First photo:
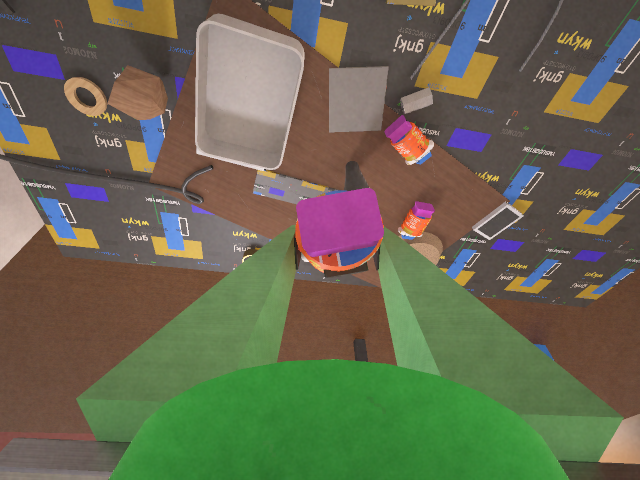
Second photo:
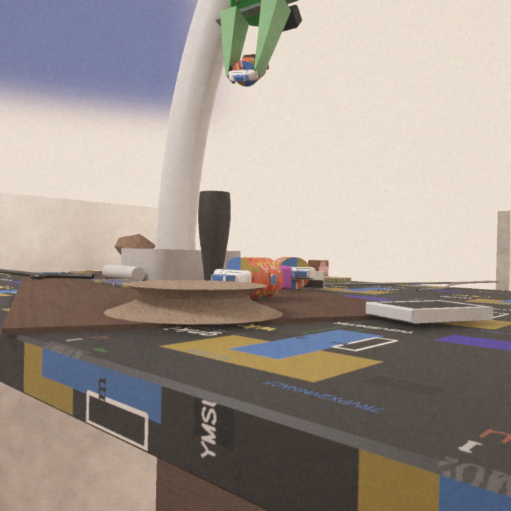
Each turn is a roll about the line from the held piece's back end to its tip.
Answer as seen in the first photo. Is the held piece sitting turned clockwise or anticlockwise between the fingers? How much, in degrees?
anticlockwise, 11 deg

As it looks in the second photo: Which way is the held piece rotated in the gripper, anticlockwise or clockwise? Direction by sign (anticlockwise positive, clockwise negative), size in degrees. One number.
-11
